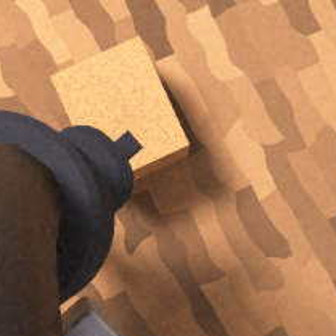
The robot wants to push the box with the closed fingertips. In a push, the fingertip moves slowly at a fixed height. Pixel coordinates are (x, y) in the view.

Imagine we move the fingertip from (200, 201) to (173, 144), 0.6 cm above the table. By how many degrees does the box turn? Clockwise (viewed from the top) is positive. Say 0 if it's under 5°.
-21
